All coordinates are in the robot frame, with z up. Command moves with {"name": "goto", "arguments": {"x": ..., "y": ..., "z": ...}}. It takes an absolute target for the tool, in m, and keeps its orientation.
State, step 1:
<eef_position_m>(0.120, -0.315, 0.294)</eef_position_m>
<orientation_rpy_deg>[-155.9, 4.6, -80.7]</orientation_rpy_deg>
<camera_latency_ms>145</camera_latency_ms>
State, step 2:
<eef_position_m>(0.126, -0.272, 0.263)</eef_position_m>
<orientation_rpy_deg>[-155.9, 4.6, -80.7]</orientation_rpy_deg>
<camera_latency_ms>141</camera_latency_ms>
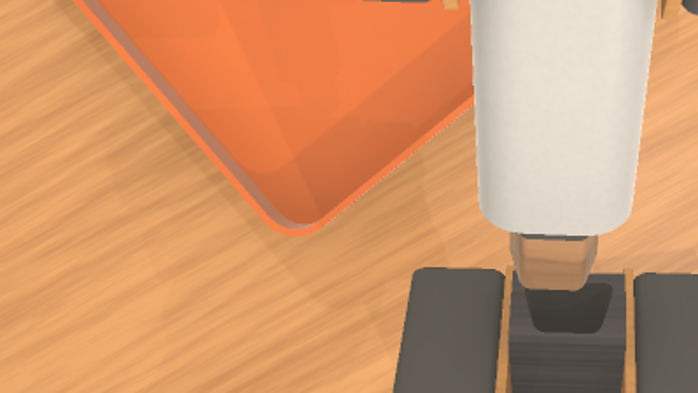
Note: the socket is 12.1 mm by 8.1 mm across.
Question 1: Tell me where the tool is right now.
(0.126, -0.272, 0.263)
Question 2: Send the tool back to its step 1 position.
{"name": "goto", "arguments": {"x": 0.120, "y": -0.315, "z": 0.294}}
